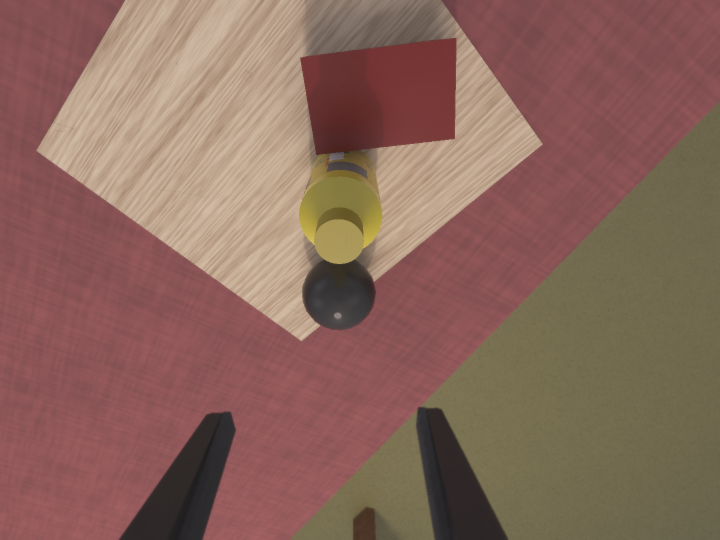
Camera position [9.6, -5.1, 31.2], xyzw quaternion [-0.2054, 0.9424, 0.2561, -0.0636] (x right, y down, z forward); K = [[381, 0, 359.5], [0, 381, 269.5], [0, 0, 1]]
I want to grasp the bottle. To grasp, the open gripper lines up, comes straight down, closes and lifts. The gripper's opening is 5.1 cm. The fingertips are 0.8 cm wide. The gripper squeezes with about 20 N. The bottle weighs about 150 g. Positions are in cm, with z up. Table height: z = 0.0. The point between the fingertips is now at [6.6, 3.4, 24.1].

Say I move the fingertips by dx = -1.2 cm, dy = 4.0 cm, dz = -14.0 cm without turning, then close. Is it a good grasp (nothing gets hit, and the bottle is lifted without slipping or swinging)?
No.

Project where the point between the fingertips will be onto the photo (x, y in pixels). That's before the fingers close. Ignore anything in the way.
[333, 278]

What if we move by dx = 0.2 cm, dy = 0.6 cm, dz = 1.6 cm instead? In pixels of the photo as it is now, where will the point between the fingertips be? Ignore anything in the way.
[304, 484]

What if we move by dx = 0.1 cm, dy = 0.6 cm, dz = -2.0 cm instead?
[321, 377]

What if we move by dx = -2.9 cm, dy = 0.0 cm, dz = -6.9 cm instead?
[395, 307]

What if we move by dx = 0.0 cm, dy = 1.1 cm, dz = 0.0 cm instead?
[311, 440]

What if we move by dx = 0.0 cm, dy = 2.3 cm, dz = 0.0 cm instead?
[296, 463]

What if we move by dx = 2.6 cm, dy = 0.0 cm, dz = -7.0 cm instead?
[278, 261]
